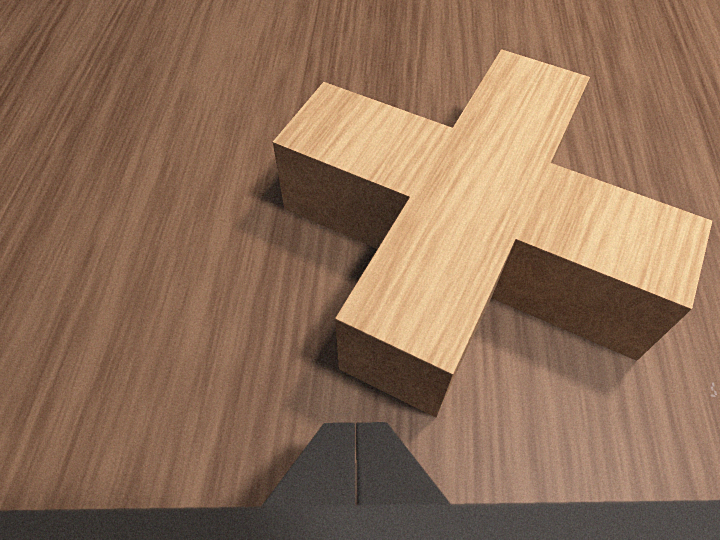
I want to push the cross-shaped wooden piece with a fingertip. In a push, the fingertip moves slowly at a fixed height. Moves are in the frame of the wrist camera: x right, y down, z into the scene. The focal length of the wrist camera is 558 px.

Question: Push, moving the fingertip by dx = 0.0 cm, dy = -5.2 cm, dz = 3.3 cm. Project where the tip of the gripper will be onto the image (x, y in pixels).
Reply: (356, 199)

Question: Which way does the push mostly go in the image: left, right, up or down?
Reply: up

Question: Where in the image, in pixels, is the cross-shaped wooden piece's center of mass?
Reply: (472, 214)

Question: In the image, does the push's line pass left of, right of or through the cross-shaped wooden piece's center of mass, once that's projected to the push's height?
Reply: Left of it

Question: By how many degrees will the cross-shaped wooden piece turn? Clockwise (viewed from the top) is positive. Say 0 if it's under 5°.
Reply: 26
